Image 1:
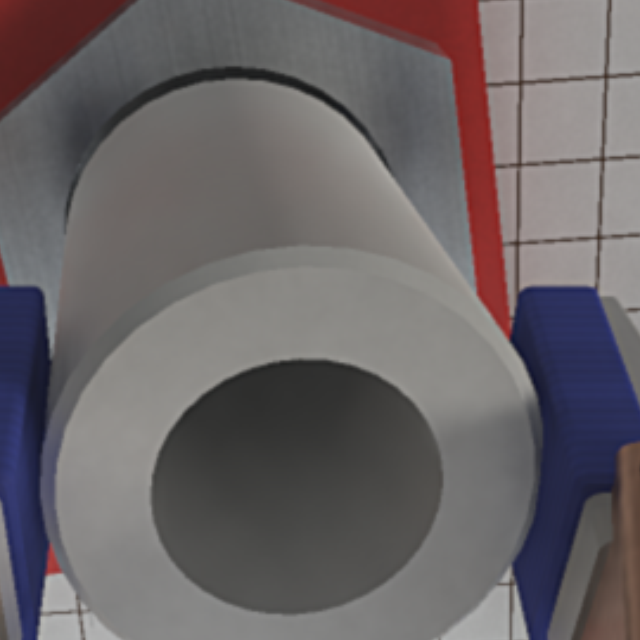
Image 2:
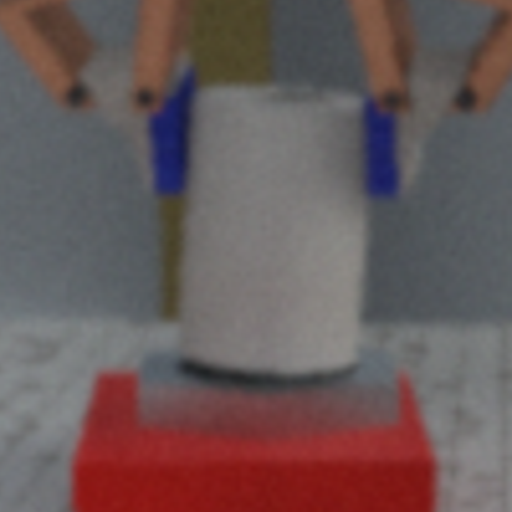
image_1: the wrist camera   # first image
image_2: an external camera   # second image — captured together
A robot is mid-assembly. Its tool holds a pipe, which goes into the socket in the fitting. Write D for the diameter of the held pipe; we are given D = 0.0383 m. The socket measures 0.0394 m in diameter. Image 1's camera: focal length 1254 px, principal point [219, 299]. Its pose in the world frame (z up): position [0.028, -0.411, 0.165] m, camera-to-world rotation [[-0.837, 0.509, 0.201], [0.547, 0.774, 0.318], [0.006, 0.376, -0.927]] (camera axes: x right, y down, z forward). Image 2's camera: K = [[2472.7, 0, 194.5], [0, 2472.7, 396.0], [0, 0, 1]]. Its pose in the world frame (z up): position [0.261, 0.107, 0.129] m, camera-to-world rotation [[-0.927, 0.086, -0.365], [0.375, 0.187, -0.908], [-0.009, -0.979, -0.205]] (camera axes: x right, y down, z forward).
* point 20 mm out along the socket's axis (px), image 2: [266, 273]
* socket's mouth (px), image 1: [233, 233]
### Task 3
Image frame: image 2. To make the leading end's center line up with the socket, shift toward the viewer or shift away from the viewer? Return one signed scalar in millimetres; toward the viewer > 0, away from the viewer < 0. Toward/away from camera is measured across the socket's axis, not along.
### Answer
-0.3
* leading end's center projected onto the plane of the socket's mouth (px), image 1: [233, 236]
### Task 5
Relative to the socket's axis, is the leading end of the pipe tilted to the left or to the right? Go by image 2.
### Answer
left
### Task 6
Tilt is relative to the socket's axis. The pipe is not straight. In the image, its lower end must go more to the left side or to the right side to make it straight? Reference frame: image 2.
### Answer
right
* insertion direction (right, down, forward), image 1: [-0.01, -0.38, 0.93]
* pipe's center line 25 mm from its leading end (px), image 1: [256, 331]
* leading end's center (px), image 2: [266, 353]
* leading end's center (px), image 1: [233, 244]
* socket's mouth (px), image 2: [267, 365]
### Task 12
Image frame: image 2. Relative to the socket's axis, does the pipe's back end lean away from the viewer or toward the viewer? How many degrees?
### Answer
1° toward
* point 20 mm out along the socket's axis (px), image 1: [236, 298]
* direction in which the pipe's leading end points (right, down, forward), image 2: [-0.06, 0.97, 0.22]
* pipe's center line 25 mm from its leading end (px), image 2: [274, 238]
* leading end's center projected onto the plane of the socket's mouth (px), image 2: [266, 366]
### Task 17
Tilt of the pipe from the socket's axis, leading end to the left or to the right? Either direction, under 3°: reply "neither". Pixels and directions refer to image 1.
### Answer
left
